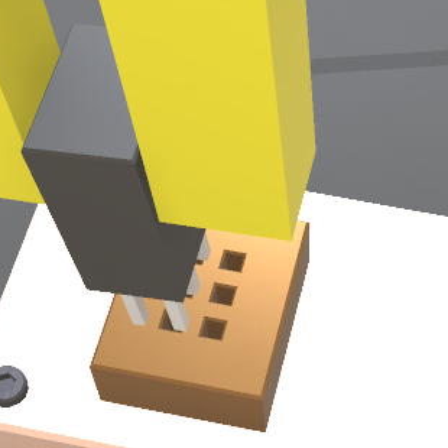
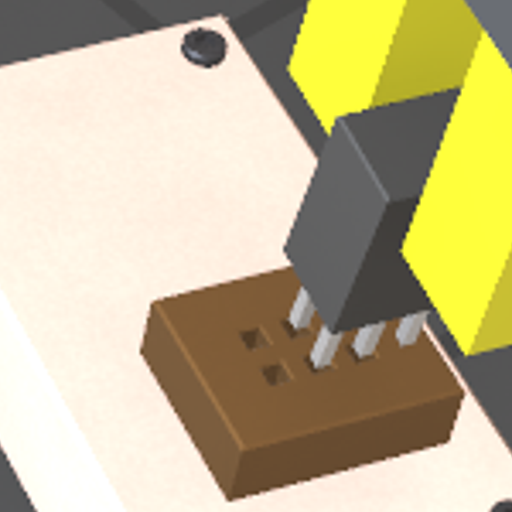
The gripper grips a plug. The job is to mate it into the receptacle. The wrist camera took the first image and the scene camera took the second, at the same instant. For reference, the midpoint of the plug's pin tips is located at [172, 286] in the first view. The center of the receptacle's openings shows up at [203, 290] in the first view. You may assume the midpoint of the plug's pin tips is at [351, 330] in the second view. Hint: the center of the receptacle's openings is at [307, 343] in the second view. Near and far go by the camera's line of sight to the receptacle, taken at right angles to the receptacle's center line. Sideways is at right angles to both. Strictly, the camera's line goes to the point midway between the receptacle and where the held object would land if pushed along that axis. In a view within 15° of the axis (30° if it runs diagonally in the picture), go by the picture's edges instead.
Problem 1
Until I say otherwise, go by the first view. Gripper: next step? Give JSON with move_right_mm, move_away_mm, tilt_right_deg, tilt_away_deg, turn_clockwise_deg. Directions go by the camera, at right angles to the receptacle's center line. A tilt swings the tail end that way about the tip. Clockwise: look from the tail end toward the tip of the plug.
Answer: {"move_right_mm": 3.6, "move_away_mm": 1.6, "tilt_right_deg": 6, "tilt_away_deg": -2, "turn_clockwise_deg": 0}
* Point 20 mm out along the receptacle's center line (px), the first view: [189, 191]
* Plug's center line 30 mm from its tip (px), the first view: [111, 116]
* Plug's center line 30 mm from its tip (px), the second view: [424, 162]
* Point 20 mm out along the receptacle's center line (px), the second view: [343, 221]
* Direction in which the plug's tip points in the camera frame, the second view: [-0.06, 0.64, 0.76]
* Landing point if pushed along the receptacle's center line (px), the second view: [343, 356]
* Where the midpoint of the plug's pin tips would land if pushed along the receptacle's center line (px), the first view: [176, 305]
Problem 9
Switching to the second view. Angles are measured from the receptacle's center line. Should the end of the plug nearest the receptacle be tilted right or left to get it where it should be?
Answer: right
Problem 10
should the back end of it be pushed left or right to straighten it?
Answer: left
